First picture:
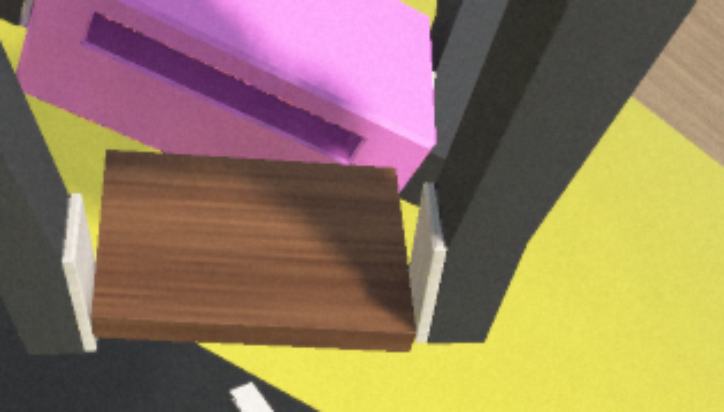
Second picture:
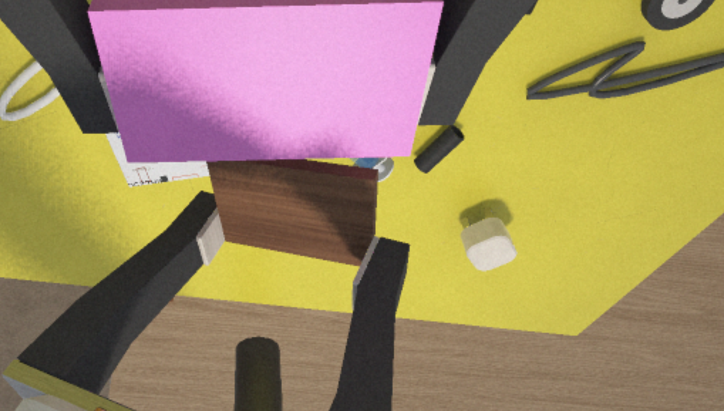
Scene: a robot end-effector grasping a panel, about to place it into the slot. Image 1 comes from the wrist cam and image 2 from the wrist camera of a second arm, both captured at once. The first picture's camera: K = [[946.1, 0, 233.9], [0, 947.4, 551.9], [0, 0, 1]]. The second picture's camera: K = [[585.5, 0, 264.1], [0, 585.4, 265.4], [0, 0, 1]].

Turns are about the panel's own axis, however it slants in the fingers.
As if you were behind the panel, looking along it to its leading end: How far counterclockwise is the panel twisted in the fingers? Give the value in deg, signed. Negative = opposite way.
-6
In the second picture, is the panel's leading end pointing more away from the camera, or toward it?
Toward
